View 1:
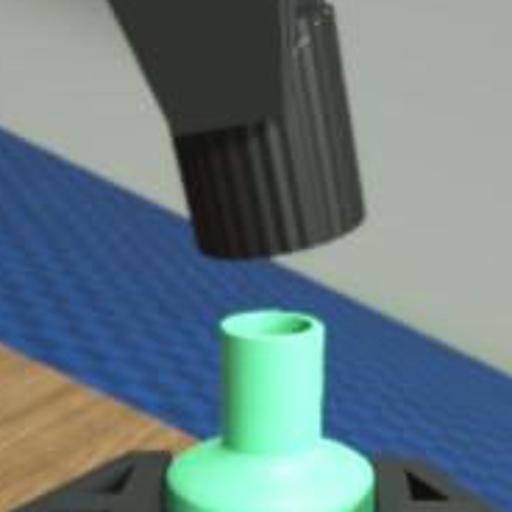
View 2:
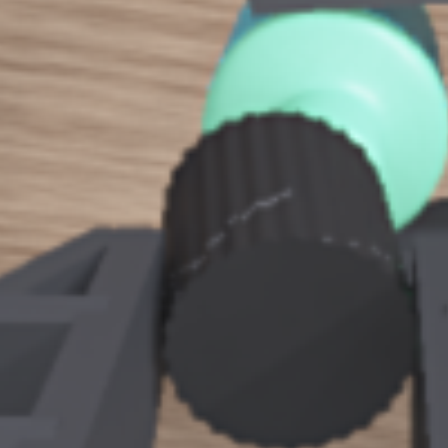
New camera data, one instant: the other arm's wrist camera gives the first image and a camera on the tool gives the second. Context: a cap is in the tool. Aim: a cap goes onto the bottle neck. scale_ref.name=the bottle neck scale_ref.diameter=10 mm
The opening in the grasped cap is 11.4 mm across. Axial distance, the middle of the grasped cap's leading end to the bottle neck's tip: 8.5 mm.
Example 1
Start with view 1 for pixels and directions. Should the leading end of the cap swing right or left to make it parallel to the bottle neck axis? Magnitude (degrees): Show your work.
Leading end at (281, 231)
10 mm back along its center line: (260, 125)
If it were straight, that would be at (282, 121)
The difference has a component of 22.1 px left
At about 10.74 px/mm, that's 22.1 / 10.74 = 2.1 mm
Its tail end leans asin(2.1 / 10) = 12° that way, so its leading end points right
Final answer: left, 12°
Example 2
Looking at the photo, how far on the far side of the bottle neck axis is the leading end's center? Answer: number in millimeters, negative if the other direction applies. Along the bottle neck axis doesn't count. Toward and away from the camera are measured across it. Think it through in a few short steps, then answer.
View 1: leading end at (281, 231), bottle neck at (271, 324)
View 2: leading end at (274, 211), bottle neck at (319, 185)
Let g be the gap along the axis, d the offset away from view 1's camera, and s the offset to the right in view 1
s ≈ 0.8 mm
In view 1 it looks 8.9 mm out along the axis: 0.97 g + 0.25 d = 8.9
In view 2 it looks -3.1 mm across the axis (right is positive): -0.97 d - 0.23 s = -3.1
Solving: g = 8.4 mm, d = 3.0 mm
Final answer: 3.0
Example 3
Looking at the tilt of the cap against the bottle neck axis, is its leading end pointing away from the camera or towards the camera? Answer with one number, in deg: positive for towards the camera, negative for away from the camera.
-5
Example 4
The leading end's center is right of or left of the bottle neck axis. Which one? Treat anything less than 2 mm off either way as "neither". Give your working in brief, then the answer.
Leading end at (281, 231), bottle neck at (271, 324)
Gap along the axis ≈ 8.5 mm
Pushed straight on, it lands at (280, 316)
Its miss has a component of 8.3 px right
Scale that way ≈ 10.07 px/mm
Offset = 8.3 / 10.07 = 0.8 mm
Final answer: neither
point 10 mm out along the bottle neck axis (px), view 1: (272, 219)
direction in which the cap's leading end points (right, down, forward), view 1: [0.18, 0.86, 0.48]
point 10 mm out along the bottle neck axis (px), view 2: (314, 224)
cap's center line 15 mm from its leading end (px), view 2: (288, 318)
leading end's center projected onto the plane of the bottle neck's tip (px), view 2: (280, 179)
